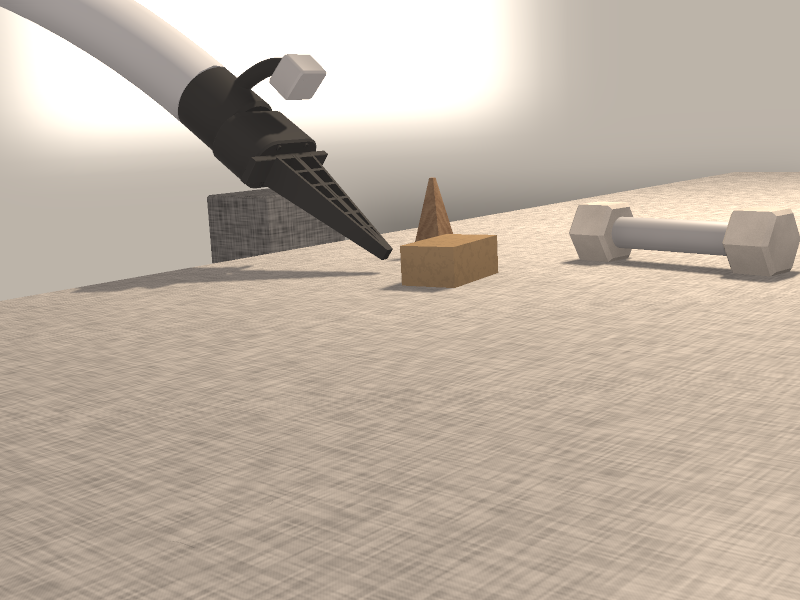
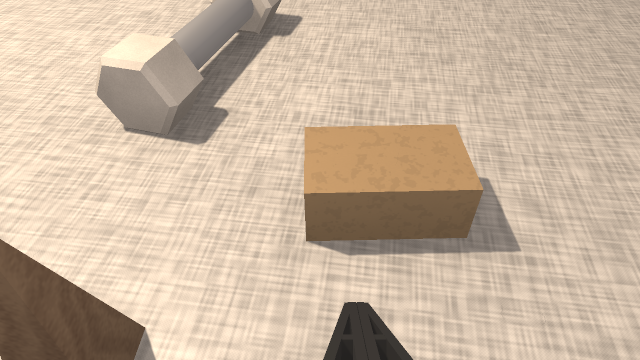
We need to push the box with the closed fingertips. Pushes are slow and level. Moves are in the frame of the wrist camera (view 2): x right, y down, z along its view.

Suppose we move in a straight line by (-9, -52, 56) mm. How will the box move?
It slides, and turns clockwise by about 40° (seen from above).

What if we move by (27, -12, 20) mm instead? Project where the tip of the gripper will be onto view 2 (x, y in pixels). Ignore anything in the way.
(423, 267)

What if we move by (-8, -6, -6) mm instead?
(333, 305)

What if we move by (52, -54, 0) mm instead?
(513, 151)
